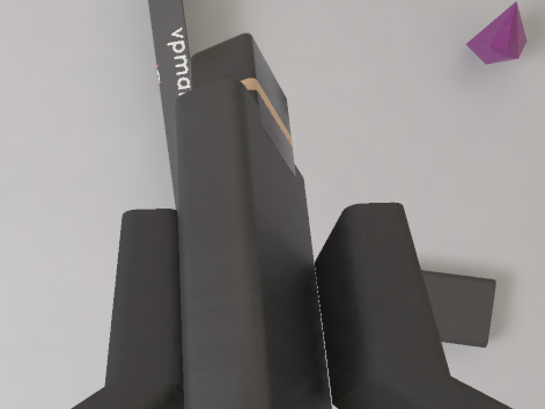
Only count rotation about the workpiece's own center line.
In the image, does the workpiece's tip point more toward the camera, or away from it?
Away

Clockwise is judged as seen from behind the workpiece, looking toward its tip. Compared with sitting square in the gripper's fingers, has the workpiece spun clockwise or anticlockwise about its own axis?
Anticlockwise

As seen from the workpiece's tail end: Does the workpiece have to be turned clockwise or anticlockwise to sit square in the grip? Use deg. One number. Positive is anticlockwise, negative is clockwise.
-28

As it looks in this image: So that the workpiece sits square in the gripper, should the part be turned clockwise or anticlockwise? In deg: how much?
Clockwise, 28°
